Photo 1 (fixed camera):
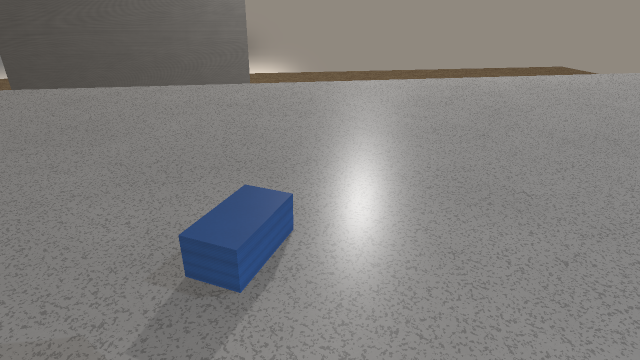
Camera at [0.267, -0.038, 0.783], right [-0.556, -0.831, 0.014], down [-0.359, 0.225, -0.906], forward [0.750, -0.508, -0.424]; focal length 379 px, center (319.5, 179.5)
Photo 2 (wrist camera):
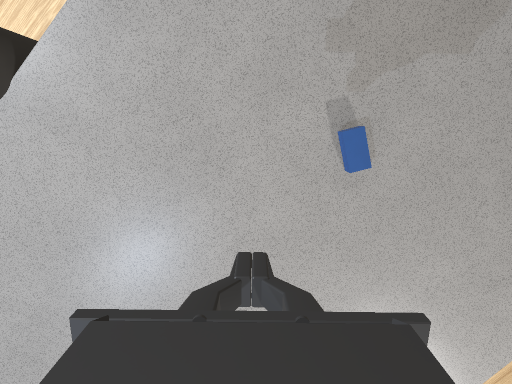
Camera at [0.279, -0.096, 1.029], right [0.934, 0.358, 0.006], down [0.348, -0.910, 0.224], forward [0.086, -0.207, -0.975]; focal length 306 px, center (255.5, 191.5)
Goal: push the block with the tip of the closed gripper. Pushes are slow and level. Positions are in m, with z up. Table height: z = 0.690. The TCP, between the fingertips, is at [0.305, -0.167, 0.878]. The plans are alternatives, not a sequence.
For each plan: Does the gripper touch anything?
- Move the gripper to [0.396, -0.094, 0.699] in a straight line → Yes.
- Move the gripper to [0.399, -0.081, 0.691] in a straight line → Yes.
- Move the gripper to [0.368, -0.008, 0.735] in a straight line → No.
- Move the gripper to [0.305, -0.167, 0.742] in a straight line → No.
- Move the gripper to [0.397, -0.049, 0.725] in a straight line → No.
